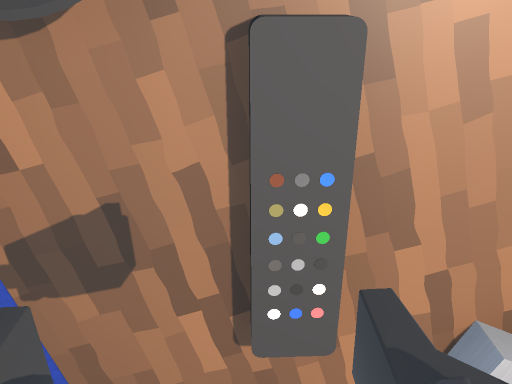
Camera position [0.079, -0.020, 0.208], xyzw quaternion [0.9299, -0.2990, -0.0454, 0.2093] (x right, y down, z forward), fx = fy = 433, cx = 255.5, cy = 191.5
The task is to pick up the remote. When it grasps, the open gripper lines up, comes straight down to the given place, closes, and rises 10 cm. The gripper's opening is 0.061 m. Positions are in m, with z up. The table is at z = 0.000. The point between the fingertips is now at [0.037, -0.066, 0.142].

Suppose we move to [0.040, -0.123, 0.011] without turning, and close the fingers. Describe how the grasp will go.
It's held firmly, and lifts cleanly.
